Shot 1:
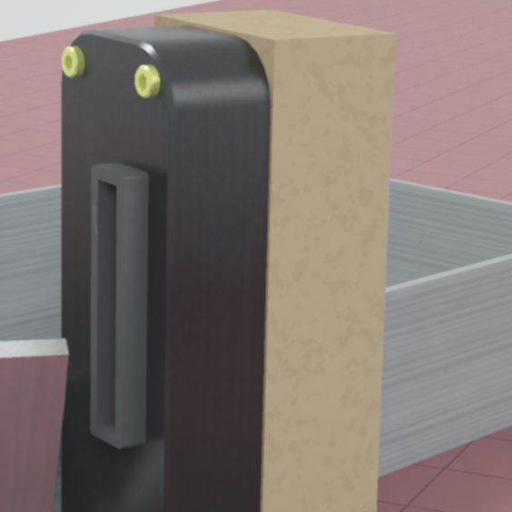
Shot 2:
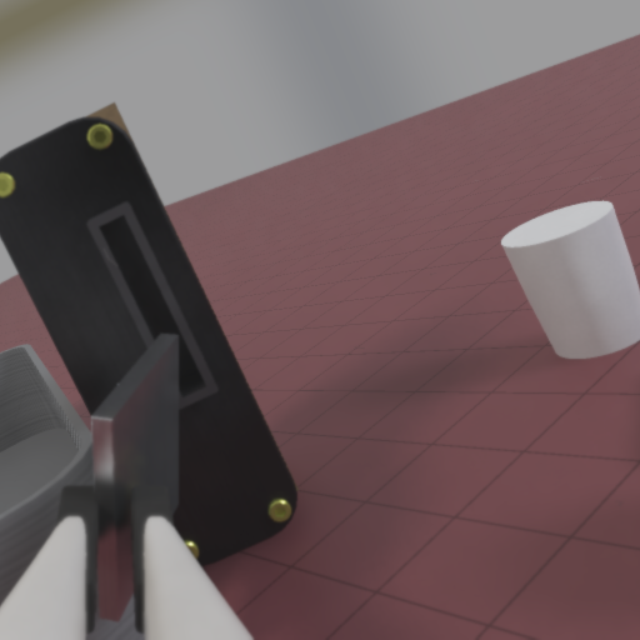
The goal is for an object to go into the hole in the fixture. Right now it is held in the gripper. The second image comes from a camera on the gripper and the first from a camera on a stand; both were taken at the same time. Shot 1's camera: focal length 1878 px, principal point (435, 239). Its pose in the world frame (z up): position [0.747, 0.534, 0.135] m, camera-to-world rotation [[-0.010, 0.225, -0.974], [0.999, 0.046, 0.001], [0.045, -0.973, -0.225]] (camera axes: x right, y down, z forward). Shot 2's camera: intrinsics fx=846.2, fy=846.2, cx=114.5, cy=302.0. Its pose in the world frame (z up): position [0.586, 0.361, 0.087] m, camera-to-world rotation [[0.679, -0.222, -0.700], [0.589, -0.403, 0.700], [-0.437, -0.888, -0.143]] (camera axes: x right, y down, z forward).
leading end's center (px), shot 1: (59, 434)
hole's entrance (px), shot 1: (106, 308)
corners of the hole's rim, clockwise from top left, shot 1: (97, 179), (116, 185), (115, 434), (96, 424)
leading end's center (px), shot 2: (170, 420)
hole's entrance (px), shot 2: (153, 307)
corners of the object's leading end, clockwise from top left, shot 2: (161, 333), (178, 334), (179, 502), (162, 500)
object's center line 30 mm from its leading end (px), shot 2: (122, 495)
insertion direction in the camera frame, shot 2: [0.00, -0.16, 0.99]
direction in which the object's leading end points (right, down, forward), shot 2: [0.33, -0.30, 0.90]
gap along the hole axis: 4.3 mm
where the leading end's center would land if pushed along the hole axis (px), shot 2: (169, 414)
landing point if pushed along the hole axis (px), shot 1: (84, 429)
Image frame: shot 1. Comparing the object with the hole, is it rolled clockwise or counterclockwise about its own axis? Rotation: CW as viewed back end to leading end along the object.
clockwise
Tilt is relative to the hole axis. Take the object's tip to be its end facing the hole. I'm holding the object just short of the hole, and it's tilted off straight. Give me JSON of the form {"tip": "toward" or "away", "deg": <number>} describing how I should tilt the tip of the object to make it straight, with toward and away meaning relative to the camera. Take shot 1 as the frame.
{"tip": "away", "deg": 19.4}
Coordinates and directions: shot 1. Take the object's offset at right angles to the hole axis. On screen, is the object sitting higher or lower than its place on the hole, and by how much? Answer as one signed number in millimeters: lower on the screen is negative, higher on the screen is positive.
-17.9 mm
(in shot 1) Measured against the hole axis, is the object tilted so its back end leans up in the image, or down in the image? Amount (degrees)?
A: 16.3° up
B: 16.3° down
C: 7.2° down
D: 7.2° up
D
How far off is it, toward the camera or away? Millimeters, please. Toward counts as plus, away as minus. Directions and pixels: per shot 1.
-13.5 mm
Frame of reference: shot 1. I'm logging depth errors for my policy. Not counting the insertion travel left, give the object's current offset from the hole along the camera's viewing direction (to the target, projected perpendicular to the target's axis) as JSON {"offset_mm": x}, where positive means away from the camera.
{"offset_mm": 13.5}
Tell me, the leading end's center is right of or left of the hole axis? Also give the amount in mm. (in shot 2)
right, 3.3 mm
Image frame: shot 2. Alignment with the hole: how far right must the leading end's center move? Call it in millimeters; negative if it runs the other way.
-3.3
